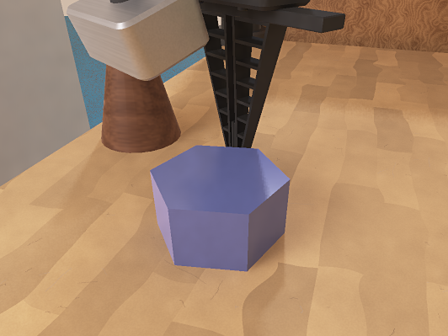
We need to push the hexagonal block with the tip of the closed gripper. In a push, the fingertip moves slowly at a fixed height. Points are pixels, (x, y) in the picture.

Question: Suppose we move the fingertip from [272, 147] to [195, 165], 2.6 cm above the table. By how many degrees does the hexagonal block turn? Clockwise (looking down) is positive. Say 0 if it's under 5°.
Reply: -22
